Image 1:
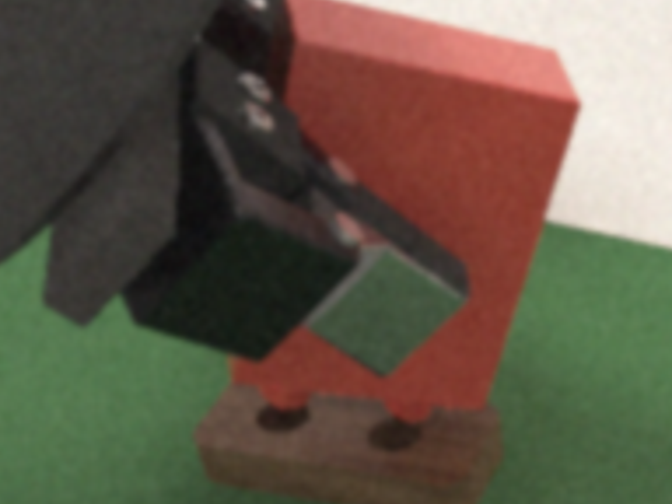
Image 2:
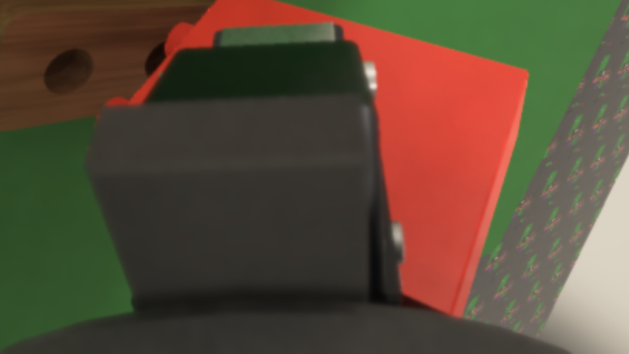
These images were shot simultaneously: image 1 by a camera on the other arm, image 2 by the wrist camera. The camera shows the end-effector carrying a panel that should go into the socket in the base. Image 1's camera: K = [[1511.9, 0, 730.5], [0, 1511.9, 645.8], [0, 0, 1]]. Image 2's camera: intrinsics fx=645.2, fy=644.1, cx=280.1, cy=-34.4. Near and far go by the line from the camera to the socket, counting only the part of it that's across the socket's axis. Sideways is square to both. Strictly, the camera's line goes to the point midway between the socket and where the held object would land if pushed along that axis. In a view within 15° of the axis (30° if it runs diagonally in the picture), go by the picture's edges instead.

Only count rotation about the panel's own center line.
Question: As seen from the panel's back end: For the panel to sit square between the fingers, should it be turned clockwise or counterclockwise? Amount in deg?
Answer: clockwise, 5°
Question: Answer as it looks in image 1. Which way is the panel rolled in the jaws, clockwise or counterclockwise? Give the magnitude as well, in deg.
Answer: counterclockwise, 5°
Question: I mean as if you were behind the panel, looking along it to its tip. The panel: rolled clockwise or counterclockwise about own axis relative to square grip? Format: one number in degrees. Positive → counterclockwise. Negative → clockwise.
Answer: 5
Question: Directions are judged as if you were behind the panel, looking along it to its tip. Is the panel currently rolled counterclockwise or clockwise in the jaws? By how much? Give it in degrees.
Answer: counterclockwise, 5°
